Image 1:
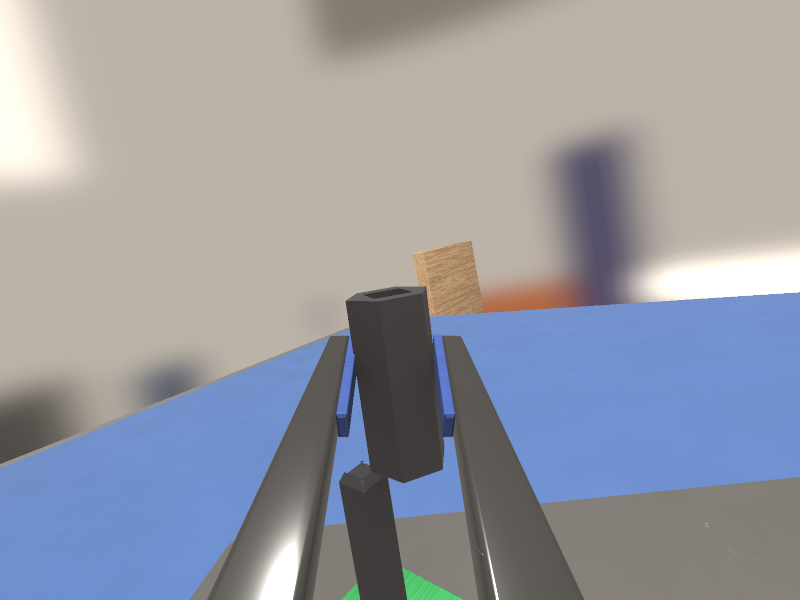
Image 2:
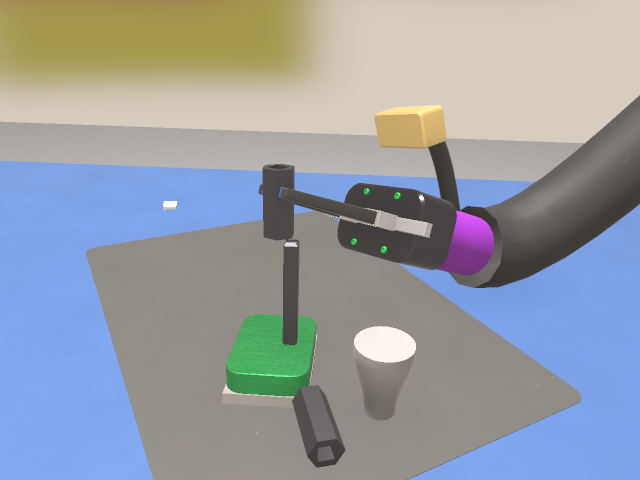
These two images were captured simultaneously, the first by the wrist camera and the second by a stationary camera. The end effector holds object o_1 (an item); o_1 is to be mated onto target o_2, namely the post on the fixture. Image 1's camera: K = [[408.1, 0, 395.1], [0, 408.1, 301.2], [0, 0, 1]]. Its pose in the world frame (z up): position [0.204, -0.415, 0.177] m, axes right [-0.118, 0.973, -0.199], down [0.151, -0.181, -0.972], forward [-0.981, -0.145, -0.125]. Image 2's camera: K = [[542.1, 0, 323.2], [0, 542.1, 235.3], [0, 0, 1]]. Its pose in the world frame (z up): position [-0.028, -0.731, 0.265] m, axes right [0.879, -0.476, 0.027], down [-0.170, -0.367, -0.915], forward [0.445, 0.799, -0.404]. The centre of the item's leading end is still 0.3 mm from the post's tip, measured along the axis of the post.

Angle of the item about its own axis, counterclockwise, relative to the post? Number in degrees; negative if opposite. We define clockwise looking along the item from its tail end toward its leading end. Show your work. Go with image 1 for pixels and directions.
Across its leading end, its midline runs from [373, 471] to [442, 448]
Matched to the post, that would run from [385, 479] to [429, 441]
So it's rolled about 31° clockwise
Answer: -31
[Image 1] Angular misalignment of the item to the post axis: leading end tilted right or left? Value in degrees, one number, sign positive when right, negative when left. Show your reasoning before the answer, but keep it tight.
Leading end at [409, 459]
30 mm back along its center line: [394, 351]
If it were straight, that would be at [393, 351]
The difference has a component of 1.7 px right
At about 3.95 px/mm, that's 1.7 / 3.95 = 0.4 mm
Its tail end leans asin(0.4 / 30) = 1° that way, so its leading end points left
Answer: -1
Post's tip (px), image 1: [361, 470]
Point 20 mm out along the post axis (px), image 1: [349, 399]
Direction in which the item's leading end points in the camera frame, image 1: [0.13, 0.98, 0.17]
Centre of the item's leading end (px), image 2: [279, 235]
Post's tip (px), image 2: [291, 240]
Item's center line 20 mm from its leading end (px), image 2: [278, 205]
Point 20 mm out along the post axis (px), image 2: [292, 210]
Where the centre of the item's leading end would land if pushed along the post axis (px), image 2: [279, 235]
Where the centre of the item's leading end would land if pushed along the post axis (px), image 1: [409, 460]
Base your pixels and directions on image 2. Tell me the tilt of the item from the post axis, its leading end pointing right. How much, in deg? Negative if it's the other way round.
+1
